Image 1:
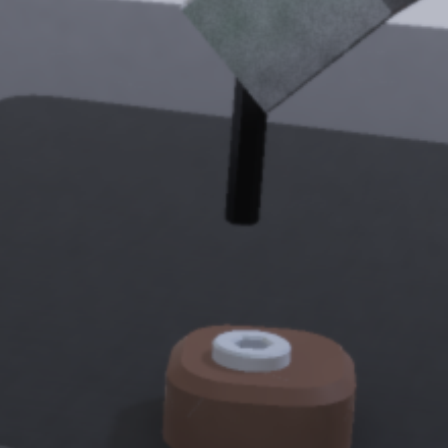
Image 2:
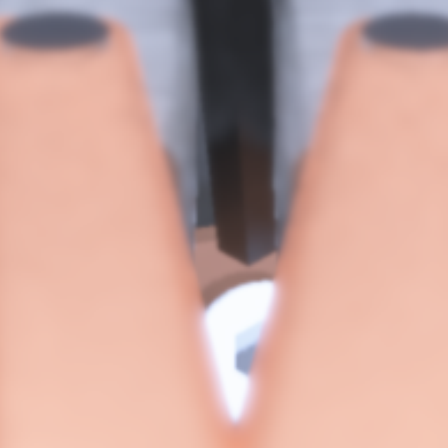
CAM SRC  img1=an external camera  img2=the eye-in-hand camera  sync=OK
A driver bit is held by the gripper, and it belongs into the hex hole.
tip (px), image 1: (241, 222)
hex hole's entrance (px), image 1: (252, 342)
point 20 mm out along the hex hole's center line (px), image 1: (263, 197)
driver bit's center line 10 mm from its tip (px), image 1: (247, 148)
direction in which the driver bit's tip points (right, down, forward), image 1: [-0.08, 0.98, 0.20]
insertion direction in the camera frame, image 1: [-0.08, 0.98, 0.17]
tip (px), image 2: (248, 234)
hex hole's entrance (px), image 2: (266, 350)
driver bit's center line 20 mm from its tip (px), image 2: (240, 112)
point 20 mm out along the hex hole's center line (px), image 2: (270, 256)
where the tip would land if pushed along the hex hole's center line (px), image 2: (247, 314)
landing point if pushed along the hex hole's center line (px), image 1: (232, 343)
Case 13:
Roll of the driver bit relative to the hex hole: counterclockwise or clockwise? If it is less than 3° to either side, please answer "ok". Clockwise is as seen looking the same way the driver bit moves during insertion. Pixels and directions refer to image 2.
ok
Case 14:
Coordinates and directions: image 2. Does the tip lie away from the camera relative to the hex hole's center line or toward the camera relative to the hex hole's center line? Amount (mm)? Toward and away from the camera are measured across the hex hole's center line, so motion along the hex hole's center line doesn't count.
away, 2.6 mm
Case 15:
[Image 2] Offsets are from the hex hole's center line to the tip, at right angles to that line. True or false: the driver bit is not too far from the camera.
False
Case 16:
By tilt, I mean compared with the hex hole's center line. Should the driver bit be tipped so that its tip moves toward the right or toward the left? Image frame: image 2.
Its tip should move toward the left.
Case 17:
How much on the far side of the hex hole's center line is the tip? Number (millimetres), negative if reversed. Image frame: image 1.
-1.3
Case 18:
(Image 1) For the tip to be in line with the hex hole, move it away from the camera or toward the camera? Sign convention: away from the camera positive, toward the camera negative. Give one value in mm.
1.3
